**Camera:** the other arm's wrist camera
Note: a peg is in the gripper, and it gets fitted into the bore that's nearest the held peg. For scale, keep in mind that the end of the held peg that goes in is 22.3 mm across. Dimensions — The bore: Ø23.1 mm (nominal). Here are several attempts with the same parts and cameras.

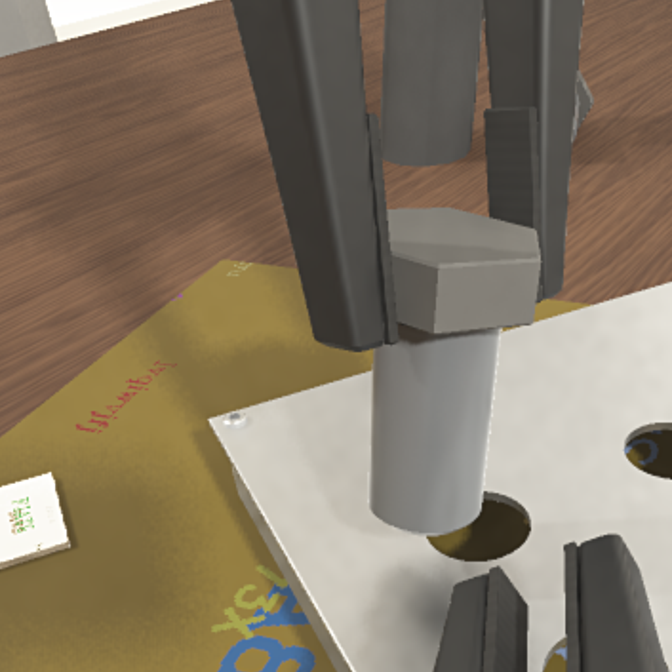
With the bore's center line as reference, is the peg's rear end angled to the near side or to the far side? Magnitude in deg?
far side, 7.7 degrees
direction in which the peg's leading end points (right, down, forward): [-0.11, 0.86, 0.50]

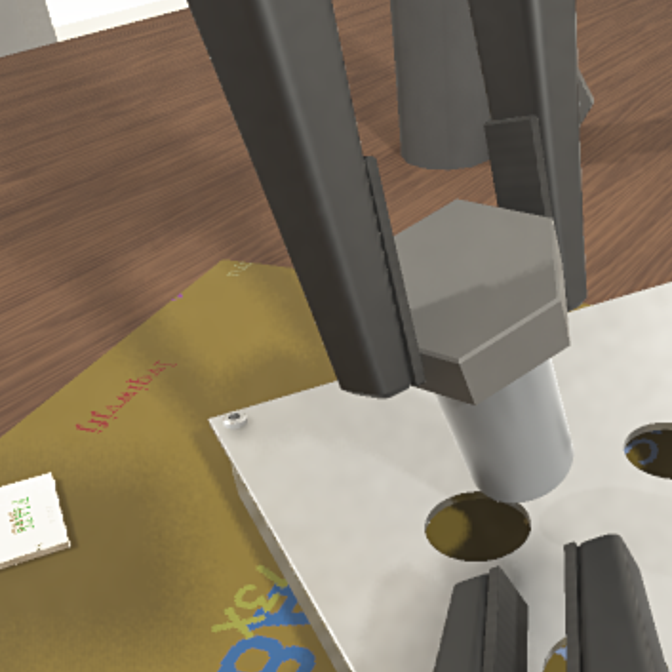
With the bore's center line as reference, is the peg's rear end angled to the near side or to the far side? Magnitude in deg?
near side, 18.6 degrees
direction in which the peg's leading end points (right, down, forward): [0.20, 0.52, 0.83]

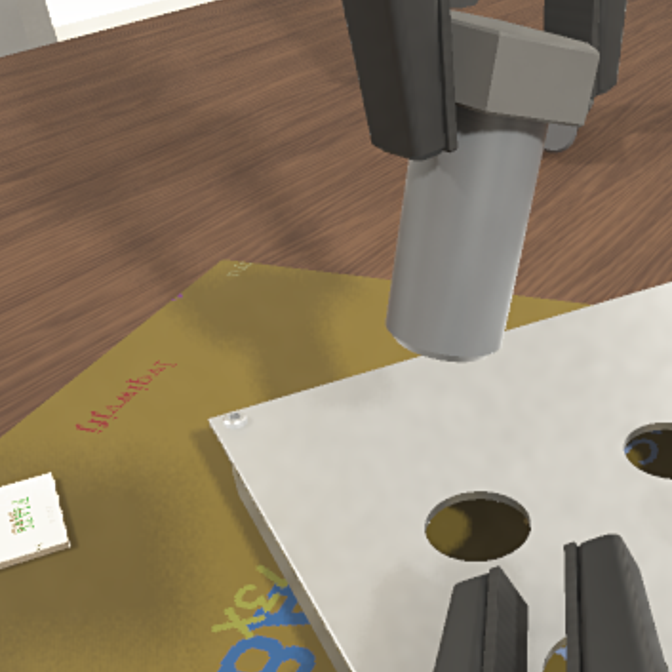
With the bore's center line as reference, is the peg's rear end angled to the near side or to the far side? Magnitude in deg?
far side, 8.2 degrees
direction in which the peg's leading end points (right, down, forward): [-0.20, 0.85, 0.48]

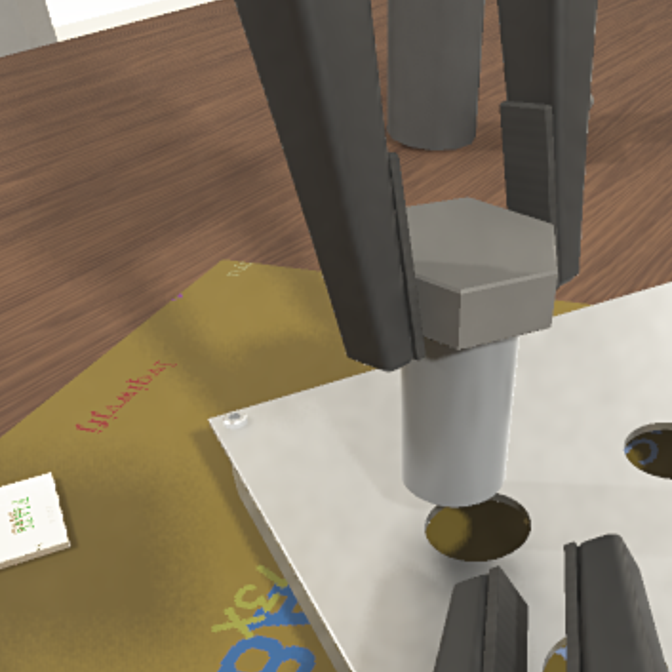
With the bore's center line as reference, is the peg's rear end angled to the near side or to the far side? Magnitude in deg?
near side, 2.6 degrees
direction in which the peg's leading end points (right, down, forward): [-0.08, 0.75, 0.65]

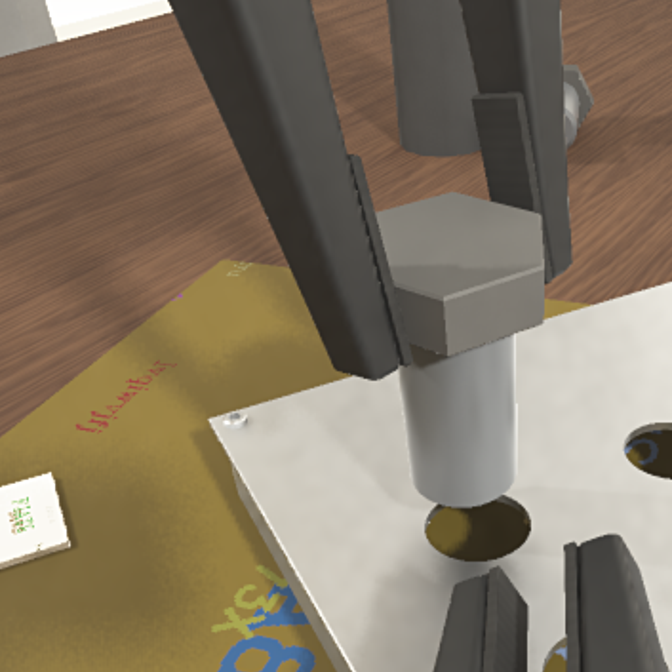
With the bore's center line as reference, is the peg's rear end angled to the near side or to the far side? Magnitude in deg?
near side, 5.1 degrees
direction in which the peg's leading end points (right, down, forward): [0.01, 0.72, 0.69]

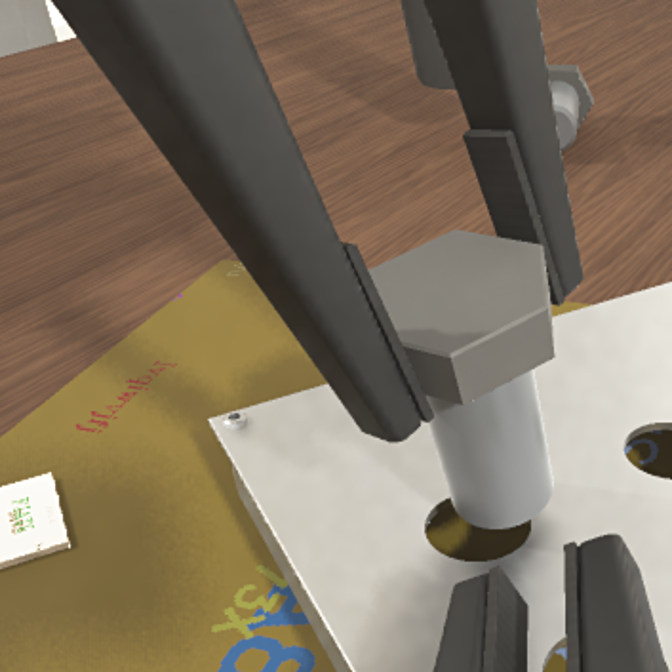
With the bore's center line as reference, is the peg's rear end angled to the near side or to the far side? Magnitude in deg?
near side, 9.2 degrees
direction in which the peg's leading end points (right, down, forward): [0.15, 0.66, 0.74]

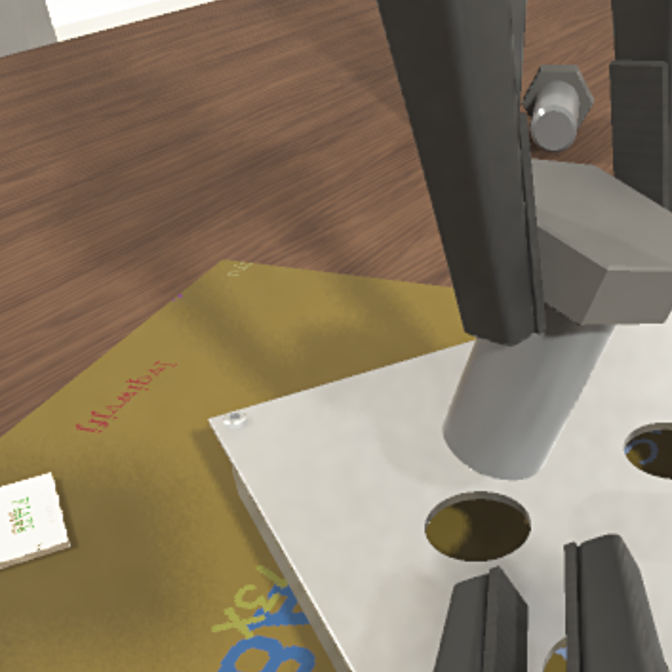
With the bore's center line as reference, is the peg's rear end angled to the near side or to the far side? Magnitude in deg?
near side, 5.6 degrees
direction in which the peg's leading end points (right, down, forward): [-0.34, 0.68, 0.65]

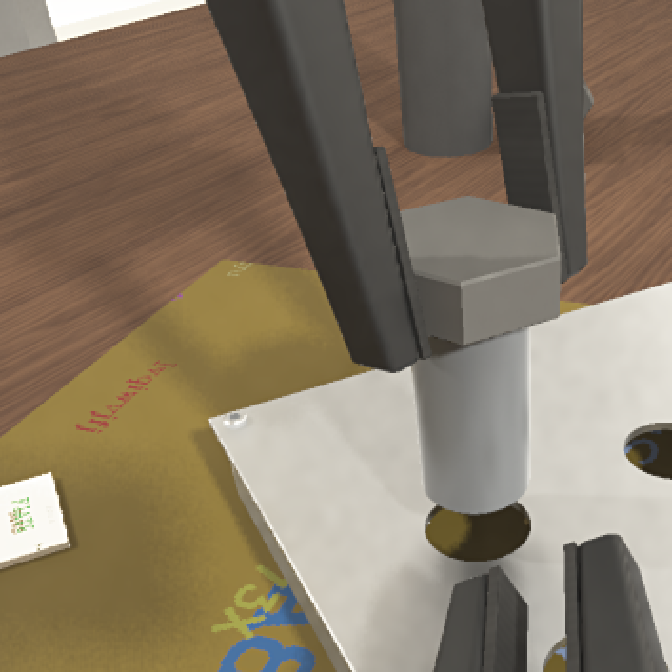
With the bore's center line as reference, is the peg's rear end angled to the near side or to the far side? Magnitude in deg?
0.0 degrees
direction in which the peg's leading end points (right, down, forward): [0.01, 0.78, 0.63]
